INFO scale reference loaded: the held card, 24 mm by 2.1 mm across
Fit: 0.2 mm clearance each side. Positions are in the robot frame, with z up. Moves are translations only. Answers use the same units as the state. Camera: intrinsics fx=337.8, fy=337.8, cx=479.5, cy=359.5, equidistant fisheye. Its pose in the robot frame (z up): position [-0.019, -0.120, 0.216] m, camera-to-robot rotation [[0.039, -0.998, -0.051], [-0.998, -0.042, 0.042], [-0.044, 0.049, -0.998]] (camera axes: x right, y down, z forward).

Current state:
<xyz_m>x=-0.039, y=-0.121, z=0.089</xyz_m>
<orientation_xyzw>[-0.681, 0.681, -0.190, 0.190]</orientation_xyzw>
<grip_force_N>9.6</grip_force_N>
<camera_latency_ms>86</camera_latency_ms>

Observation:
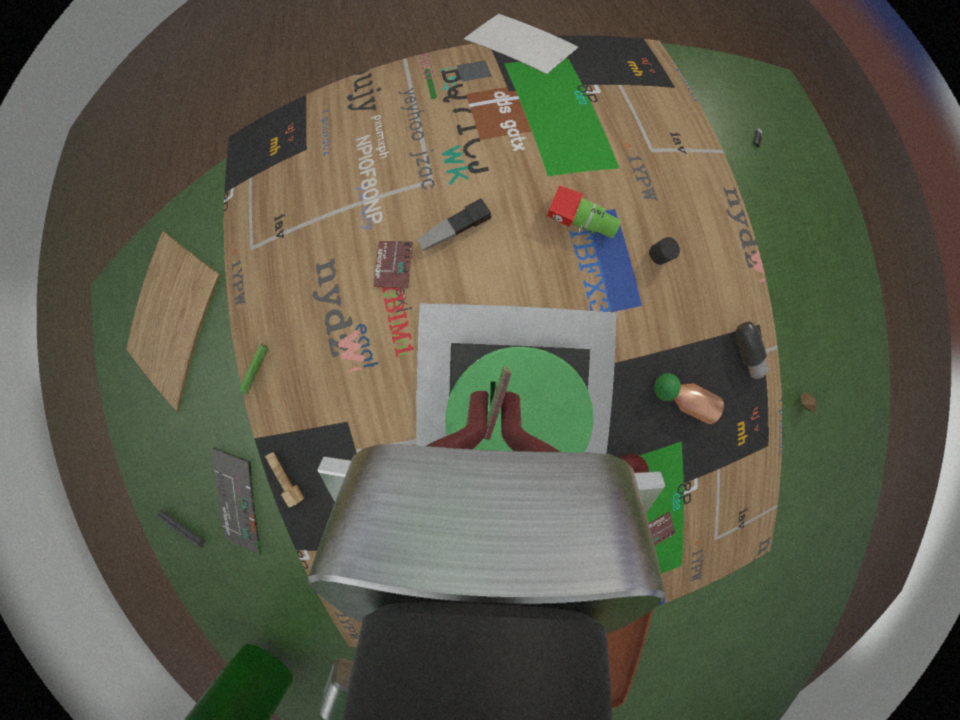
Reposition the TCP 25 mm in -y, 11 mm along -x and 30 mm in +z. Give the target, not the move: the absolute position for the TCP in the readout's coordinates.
x=-0.050, y=-0.146, z=0.119

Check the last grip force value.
9.6 N

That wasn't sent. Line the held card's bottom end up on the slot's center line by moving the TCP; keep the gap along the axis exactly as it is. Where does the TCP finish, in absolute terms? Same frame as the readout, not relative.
x=-0.049, y=-0.119, z=0.089
